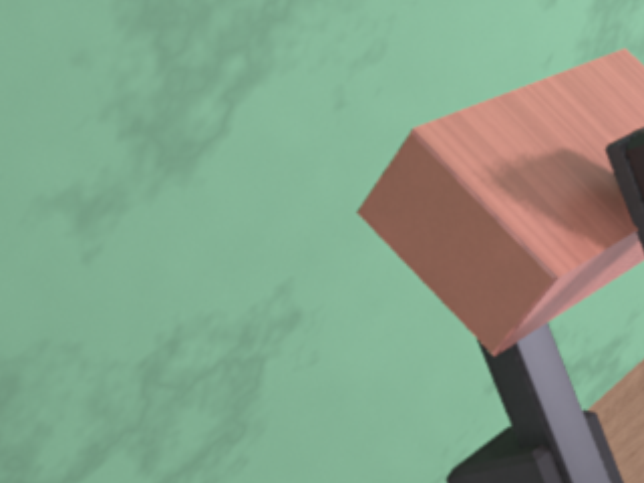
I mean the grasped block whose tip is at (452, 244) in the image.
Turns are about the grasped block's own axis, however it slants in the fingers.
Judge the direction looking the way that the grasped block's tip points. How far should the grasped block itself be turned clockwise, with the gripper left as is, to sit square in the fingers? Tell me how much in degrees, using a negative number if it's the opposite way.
-29

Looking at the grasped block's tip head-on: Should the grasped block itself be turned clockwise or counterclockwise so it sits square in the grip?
Clockwise

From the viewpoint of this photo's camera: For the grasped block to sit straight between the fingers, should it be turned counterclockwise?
No

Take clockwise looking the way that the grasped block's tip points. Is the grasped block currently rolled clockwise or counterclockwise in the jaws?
Clockwise

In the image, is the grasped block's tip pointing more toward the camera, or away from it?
Toward
